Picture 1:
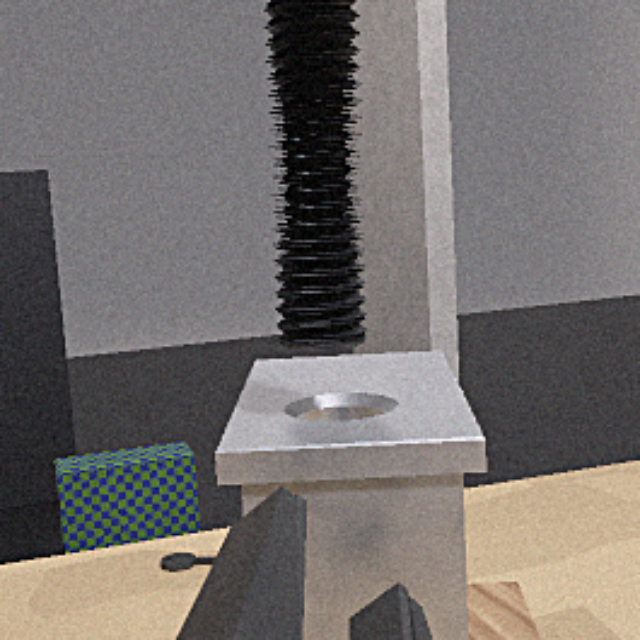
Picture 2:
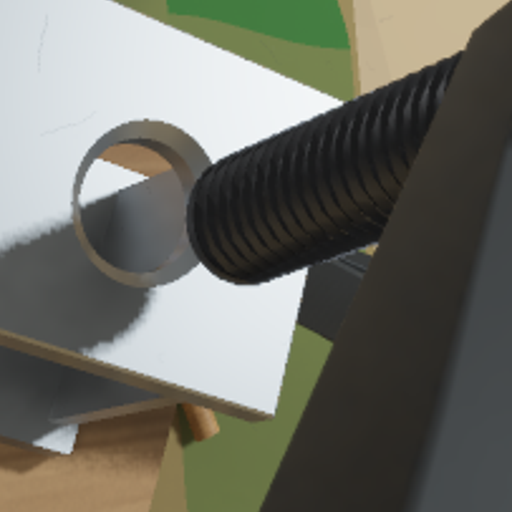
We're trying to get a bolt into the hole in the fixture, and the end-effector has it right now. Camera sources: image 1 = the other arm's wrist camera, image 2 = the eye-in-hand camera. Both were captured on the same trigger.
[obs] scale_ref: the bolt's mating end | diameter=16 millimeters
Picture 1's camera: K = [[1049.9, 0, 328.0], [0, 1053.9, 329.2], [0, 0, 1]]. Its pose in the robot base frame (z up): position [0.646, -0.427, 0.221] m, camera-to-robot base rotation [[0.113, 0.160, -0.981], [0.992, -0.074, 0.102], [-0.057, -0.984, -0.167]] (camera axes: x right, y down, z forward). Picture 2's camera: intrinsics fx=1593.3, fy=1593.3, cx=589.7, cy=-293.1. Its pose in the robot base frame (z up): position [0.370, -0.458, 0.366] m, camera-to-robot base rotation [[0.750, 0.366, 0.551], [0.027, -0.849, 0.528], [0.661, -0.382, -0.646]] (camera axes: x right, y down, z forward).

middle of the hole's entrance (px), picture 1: [340, 406]
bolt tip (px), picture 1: [322, 343]
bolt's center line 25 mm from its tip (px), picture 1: [317, 197]
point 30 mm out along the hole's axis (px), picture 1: [331, 239]
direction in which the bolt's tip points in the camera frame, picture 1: [0.03, 0.99, 0.15]
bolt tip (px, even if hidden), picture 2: [240, 220]
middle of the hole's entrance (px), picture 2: [148, 201]
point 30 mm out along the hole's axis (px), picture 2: [275, 154]
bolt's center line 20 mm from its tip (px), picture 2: [330, 184]
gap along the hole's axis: 13 mm
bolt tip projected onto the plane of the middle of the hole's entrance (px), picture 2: [188, 237]
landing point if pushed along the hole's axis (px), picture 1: [326, 416]

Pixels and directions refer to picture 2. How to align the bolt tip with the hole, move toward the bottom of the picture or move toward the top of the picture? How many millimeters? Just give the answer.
up, 6 mm

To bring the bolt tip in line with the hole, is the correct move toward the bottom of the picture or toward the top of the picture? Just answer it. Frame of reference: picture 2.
up

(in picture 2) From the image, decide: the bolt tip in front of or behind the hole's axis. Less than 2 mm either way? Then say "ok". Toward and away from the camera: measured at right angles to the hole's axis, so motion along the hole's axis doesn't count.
behind

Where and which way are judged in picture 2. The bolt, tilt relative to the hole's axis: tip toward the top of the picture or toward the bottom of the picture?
down

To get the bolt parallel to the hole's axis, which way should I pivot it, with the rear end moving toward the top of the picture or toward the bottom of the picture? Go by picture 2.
down
